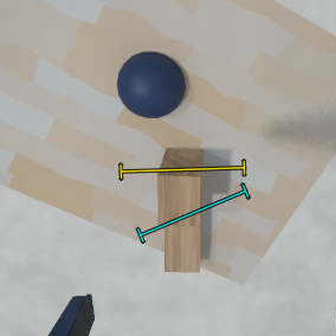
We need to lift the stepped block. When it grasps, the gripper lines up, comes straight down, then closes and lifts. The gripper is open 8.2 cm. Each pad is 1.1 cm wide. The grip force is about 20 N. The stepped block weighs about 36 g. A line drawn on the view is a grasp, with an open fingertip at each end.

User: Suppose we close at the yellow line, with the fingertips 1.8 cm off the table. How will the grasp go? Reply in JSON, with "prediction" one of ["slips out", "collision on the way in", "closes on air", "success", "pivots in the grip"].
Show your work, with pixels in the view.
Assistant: Open fingertips: (121, 171) and (244, 167)
Way in: clear.
The fingers overlap it by 2.1 cm from their tips.
Width at the pads: 2.6 cm
Once gripped, the pads press on it head-on.
Weight: about 36 g
Center of mass: (182, 205), 3.0 cm horizontally from the middle of where it's gripped
The pads can hold that.
Answer: {"prediction": "success"}
